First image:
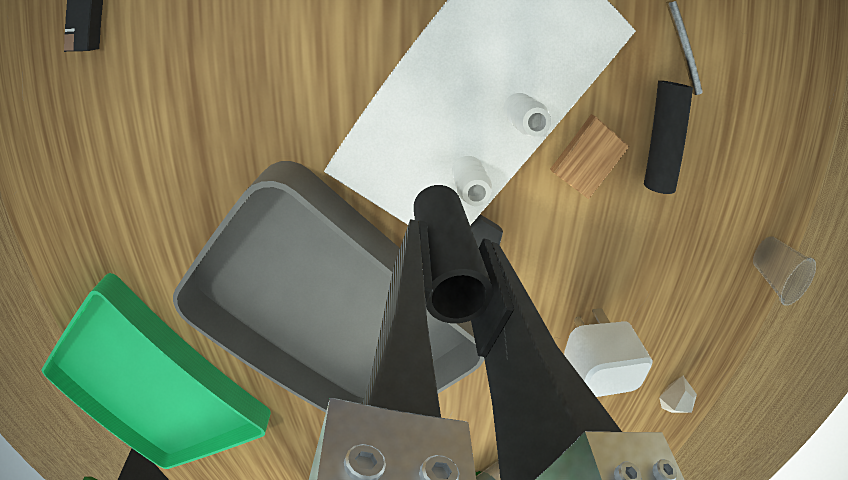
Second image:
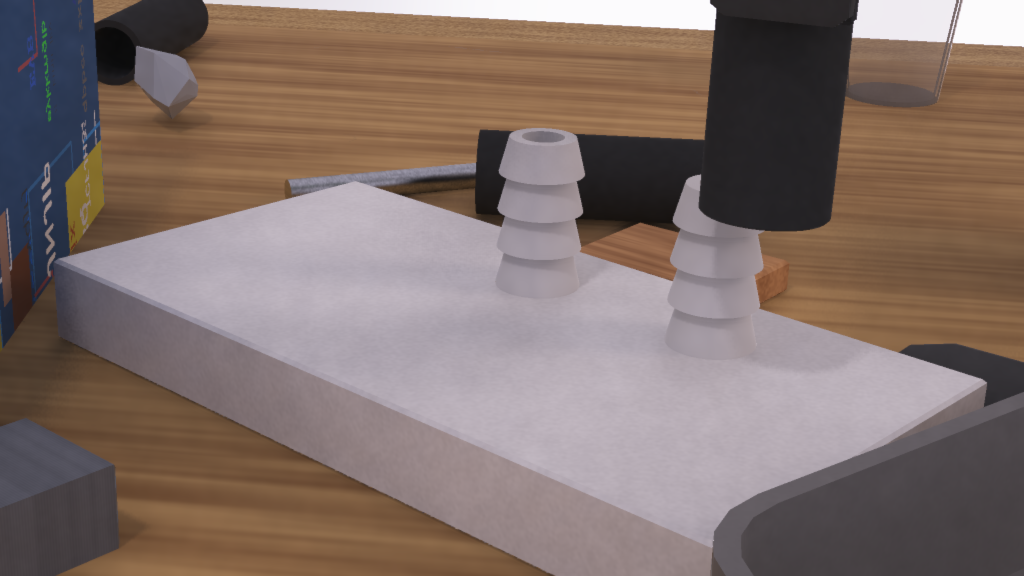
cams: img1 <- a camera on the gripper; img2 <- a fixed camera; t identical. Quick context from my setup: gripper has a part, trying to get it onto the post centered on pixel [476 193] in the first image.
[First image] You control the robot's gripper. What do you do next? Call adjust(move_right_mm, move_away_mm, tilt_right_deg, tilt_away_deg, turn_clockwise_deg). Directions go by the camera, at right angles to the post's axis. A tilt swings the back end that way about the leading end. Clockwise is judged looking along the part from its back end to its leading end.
adjust(14.5, -0.7, -2, -1, 0)

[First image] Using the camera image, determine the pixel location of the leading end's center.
[437, 206]

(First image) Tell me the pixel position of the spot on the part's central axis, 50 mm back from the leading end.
[458, 296]

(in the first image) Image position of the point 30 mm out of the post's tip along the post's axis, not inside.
[493, 234]

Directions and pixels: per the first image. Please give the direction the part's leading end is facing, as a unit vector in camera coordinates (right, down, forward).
[-0.08, -0.50, 0.86]

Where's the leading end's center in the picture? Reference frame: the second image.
[764, 213]

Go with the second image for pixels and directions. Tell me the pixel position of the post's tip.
[723, 184]

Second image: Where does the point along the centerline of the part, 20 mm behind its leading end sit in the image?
[780, 56]

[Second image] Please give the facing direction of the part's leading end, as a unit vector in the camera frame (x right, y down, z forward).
[-0.05, 0.95, 0.31]

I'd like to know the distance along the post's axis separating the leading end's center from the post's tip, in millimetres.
0.5 mm

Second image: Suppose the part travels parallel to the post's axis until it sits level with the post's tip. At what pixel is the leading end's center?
[763, 217]

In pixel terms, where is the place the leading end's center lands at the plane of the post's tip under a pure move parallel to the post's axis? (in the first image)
[437, 206]

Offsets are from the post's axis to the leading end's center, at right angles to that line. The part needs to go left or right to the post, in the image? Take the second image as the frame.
Left

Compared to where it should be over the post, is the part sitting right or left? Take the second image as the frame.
right
